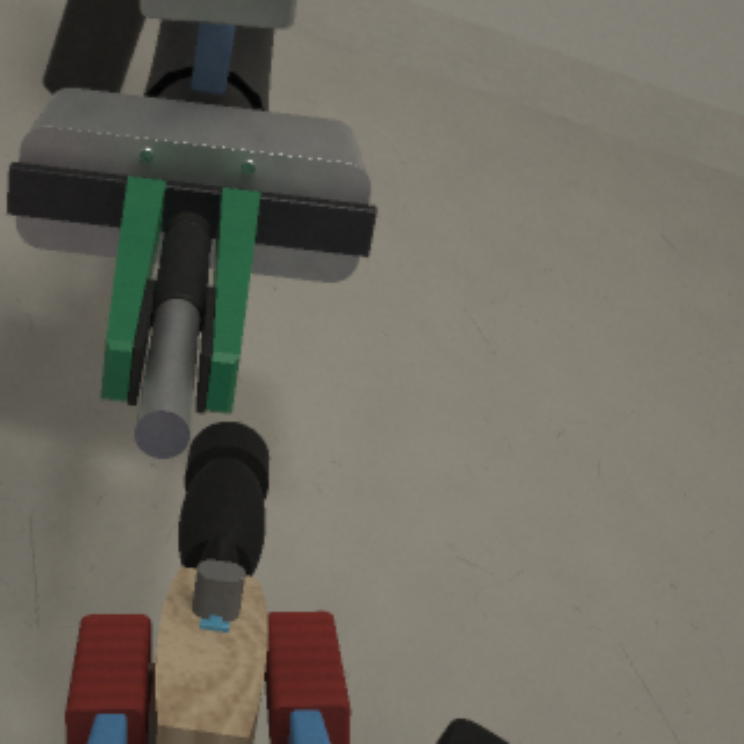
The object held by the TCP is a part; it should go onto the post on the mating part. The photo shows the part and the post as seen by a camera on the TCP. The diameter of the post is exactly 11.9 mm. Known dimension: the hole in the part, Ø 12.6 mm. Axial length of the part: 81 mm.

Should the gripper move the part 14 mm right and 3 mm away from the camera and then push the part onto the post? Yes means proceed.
No. That move goes the wrong way. Tilt the part's back end 2.5 degrees right and 4.1 degrees away from the camera, pivoting on its leading end. Shift the part 14 mm left and 3 mm away from the camera. Then guide it straight on.

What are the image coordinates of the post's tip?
(162, 435)

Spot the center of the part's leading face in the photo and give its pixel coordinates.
(229, 457)

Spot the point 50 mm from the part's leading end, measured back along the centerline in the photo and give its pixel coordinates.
(212, 618)

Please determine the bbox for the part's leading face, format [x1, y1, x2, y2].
[188, 420, 269, 493]

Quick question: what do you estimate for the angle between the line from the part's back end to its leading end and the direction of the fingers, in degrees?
4.3 degrees

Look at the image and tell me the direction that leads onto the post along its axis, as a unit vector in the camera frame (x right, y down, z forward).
[0.02, -0.34, 0.94]

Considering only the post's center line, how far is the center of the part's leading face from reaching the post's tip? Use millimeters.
12 mm

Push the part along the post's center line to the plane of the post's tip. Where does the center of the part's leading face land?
(229, 426)

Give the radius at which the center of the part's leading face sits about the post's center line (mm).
15 mm
